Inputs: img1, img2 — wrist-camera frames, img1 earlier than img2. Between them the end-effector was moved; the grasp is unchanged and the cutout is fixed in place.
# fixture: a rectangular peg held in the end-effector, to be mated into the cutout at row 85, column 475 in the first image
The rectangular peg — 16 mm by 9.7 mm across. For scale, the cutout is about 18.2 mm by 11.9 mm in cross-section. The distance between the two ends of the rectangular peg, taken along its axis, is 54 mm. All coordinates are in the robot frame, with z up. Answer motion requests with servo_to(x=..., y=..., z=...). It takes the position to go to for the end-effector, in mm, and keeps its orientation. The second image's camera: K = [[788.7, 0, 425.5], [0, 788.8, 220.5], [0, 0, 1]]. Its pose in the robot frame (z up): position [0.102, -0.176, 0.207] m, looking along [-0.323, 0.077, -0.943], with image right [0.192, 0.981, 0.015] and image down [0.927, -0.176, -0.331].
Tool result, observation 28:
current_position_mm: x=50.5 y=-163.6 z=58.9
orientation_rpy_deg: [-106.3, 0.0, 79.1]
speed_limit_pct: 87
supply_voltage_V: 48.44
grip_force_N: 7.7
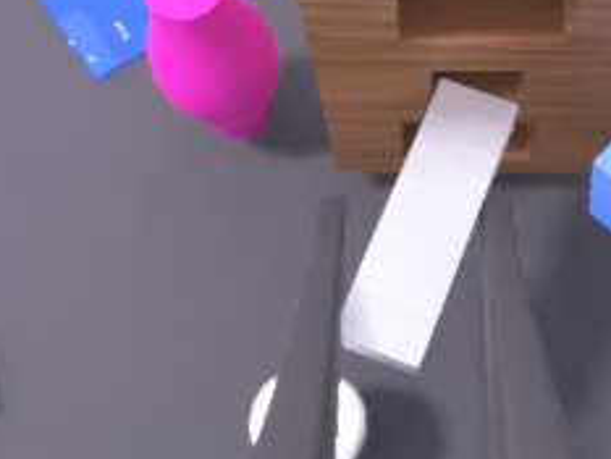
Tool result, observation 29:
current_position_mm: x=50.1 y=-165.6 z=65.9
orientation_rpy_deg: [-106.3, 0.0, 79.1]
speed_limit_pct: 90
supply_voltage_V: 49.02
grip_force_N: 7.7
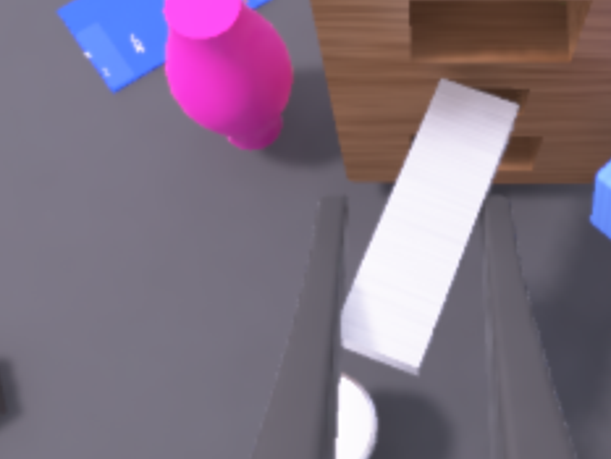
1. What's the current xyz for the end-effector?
x=50.1 y=-165.6 z=65.9
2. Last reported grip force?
7.7 N
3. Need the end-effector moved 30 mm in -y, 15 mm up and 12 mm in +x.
servo_to(x=62.1, y=-195.6, z=80.9)
